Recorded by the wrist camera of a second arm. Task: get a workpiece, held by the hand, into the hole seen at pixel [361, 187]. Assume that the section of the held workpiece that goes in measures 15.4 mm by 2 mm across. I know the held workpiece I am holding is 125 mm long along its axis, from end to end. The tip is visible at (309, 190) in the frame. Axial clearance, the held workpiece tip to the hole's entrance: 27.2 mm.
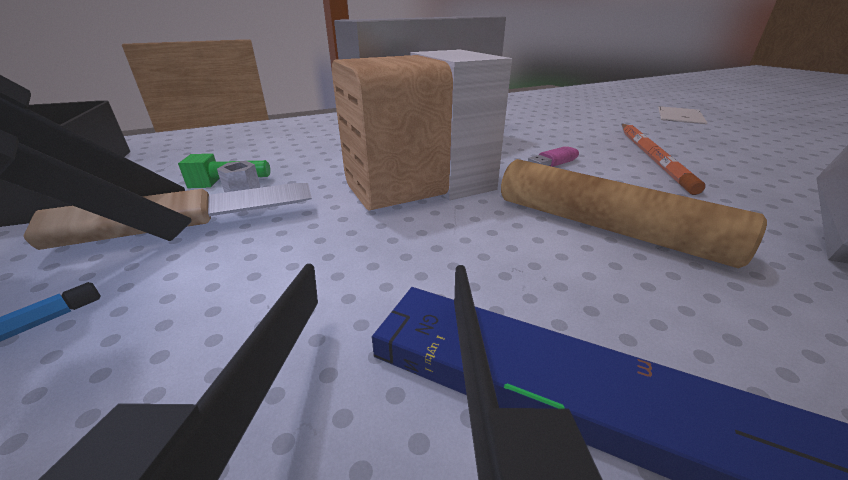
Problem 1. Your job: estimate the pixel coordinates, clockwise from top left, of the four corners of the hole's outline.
(357, 180), (366, 190), (366, 196), (357, 185)

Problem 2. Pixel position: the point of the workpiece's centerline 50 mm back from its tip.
(211, 204)

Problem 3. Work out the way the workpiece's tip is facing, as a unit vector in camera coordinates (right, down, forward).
[0.94, -0.19, 0.30]

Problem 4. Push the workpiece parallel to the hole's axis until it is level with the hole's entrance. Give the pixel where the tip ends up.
(356, 182)

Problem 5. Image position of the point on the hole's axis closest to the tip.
(313, 197)

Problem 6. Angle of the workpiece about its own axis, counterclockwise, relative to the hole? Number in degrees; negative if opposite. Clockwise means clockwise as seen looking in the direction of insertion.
-15

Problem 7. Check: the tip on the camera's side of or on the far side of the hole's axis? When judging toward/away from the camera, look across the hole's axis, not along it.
Far side

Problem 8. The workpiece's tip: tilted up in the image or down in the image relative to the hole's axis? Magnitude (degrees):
Down, 2 degrees

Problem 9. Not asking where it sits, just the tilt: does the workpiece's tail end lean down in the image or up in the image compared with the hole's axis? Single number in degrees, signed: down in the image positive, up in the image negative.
-2

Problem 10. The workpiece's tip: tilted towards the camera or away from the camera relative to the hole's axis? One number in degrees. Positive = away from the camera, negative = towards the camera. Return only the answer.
-5

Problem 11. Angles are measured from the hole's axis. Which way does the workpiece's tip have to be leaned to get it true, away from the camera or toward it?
Away

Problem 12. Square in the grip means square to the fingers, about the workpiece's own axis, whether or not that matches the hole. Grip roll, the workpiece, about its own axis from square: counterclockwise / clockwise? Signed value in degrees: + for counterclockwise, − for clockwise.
0
